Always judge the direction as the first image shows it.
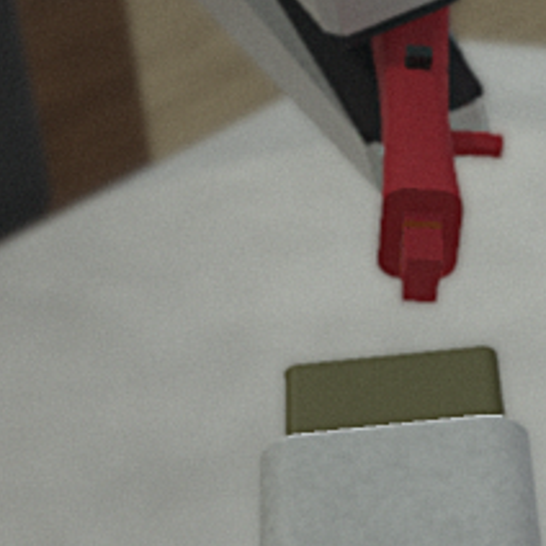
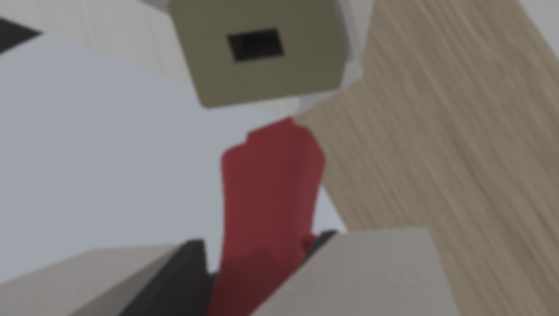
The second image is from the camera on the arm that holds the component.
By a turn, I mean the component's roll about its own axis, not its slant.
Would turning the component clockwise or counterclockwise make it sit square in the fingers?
Counterclockwise
